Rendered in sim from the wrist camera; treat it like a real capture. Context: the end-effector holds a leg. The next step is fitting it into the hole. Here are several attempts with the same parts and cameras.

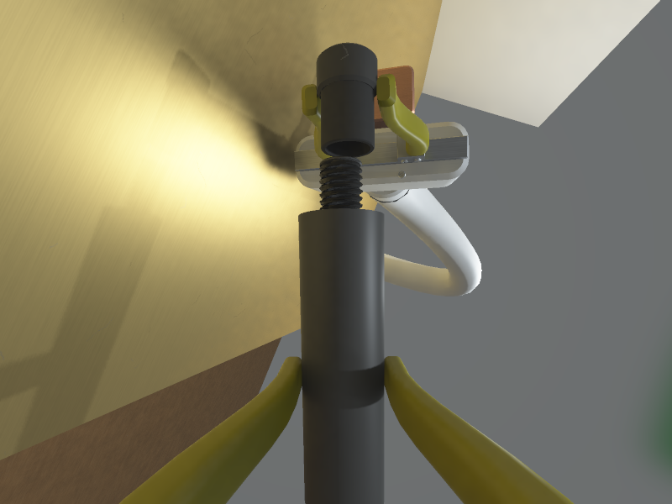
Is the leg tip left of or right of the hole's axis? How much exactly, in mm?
left, 3 mm
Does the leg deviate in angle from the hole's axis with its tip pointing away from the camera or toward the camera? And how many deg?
0°
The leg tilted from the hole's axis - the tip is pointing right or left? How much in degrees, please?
0°
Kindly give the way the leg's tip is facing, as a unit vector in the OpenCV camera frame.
[-0.01, -1.00, 0.05]

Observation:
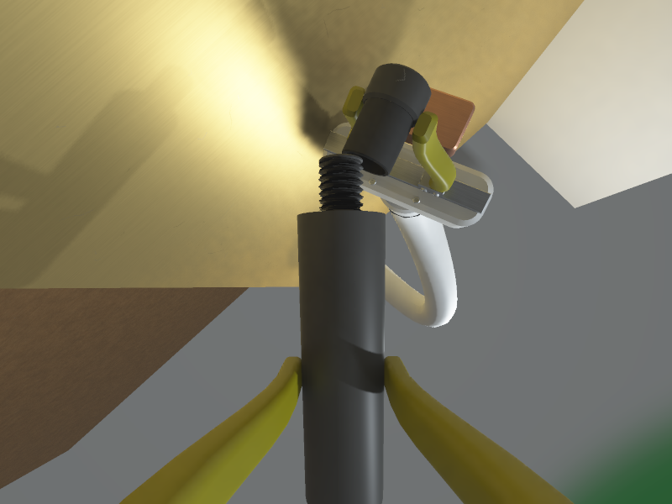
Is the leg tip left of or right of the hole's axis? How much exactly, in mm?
left, 9 mm
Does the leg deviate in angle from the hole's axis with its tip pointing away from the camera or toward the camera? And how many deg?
away, 2°
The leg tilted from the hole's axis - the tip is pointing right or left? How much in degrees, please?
left, 26°
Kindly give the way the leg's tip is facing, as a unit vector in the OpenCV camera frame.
[-0.01, -1.00, -0.01]

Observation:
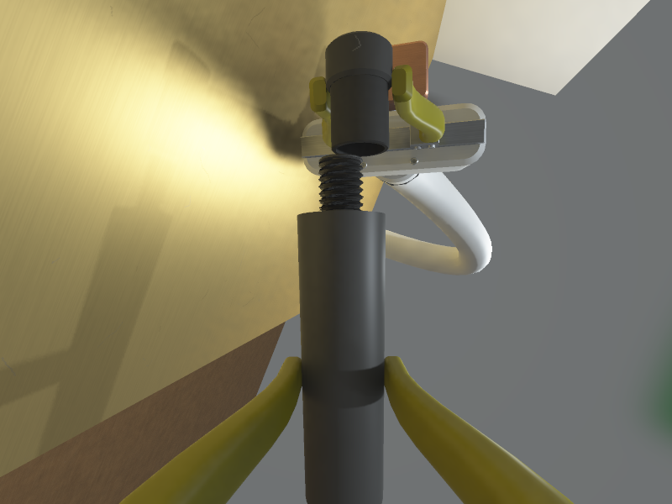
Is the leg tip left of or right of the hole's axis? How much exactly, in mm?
left, 7 mm
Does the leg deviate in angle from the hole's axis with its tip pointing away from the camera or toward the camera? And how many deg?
away, 1°
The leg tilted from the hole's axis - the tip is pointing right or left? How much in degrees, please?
0°
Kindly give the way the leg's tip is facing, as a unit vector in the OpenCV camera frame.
[-0.01, -1.00, -0.01]

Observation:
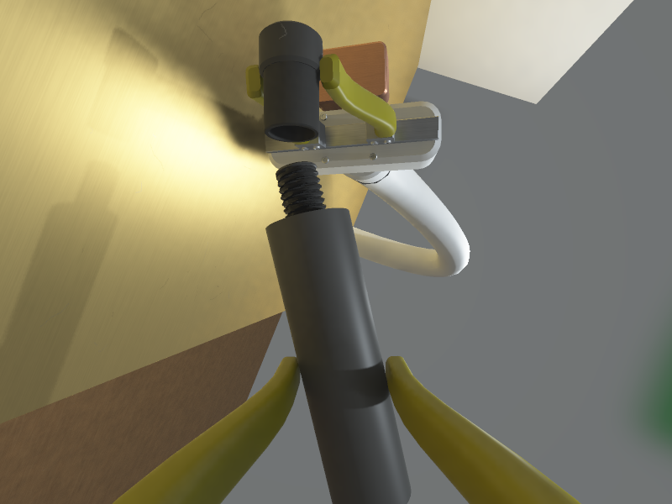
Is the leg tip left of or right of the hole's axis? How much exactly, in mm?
right, 1 mm
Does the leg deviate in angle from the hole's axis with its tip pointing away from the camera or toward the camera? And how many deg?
away, 6°
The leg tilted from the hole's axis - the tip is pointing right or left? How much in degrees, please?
left, 12°
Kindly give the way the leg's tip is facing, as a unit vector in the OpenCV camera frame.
[-0.23, -0.97, 0.07]
